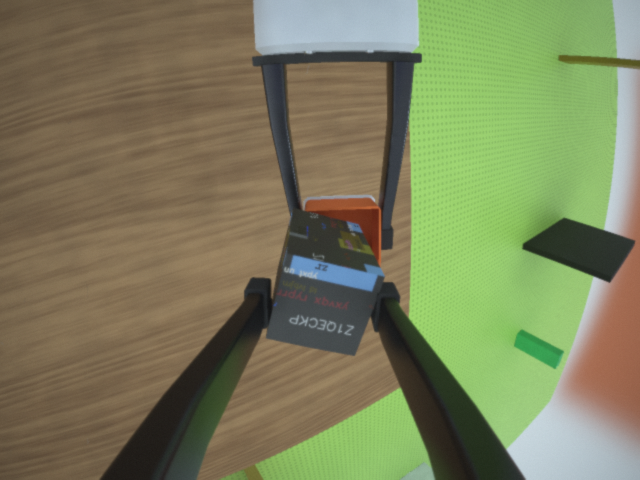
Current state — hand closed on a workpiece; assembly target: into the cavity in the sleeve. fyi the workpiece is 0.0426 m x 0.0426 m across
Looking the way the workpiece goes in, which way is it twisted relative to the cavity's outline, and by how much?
Clockwise, 17°
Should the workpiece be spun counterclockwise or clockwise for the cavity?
Counterclockwise
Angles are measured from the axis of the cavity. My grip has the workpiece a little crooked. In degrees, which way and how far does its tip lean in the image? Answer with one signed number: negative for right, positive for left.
2°
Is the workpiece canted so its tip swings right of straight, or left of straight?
Left
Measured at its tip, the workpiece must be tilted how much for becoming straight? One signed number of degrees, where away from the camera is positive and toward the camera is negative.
+2°
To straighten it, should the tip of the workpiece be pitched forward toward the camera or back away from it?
The tip should be pitched back away from the camera.
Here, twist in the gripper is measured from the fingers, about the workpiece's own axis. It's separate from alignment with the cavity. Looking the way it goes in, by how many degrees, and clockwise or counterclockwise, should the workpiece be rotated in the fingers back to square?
It should be rotated 13° counterclockwise back to square.
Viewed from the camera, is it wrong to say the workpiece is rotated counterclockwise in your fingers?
Yes
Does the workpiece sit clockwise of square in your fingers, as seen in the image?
Yes
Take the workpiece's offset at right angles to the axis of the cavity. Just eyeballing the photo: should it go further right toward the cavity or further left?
It should go further right.
